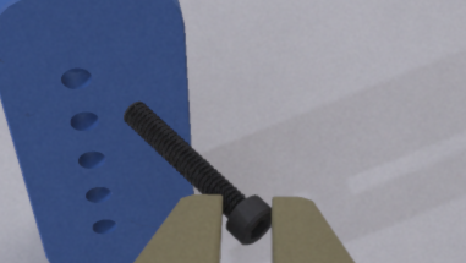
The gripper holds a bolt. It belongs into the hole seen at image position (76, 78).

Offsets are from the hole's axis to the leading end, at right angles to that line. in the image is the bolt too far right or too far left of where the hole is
too far right
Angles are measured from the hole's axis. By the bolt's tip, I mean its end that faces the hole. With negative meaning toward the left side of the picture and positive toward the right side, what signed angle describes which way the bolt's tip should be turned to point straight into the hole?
+31°
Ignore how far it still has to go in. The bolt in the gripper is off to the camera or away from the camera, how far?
To the camera, 3.3 mm.
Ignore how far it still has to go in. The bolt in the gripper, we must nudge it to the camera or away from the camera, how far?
Away from the camera, 3.3 mm.
